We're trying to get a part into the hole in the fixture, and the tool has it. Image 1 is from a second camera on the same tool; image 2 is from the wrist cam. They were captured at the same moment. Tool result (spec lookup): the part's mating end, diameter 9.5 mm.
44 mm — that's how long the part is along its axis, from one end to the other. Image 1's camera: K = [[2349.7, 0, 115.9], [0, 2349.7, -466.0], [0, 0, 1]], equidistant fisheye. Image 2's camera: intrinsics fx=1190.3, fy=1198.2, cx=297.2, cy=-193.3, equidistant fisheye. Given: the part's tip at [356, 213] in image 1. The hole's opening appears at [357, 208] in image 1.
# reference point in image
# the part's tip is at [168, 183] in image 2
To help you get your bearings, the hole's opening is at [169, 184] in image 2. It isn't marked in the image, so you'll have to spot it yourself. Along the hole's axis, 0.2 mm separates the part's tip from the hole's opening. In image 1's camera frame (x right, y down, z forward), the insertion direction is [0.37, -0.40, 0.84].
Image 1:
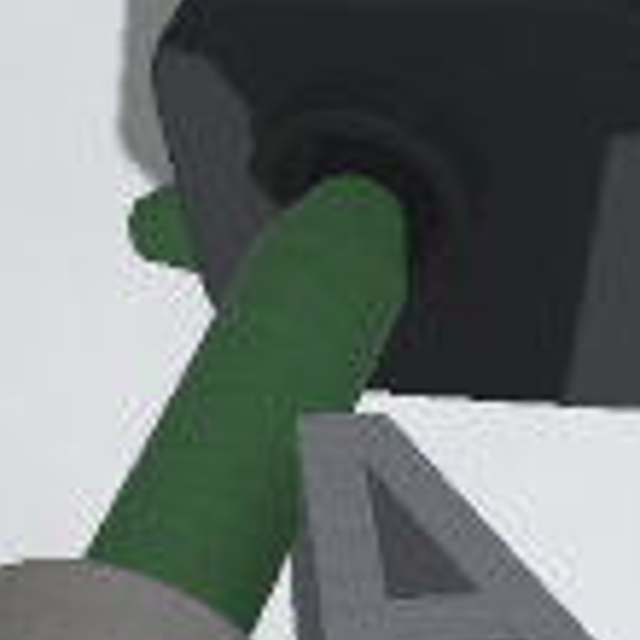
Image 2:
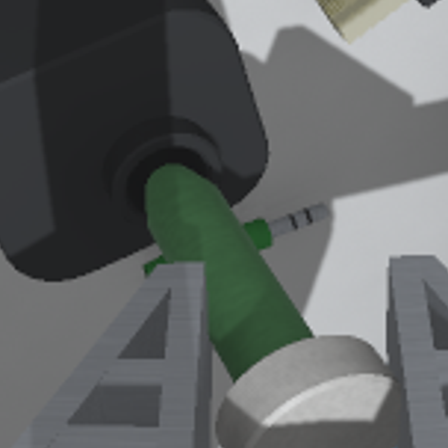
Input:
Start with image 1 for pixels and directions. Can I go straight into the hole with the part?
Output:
Yes. It's lined up and straight, so slide it straight in.
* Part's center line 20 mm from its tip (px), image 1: [246, 440]
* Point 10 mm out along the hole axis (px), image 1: [304, 316]
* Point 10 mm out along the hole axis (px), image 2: [198, 234]
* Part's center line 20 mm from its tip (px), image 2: [231, 289]
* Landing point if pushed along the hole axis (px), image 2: [168, 182]
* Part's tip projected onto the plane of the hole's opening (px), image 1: [357, 211]
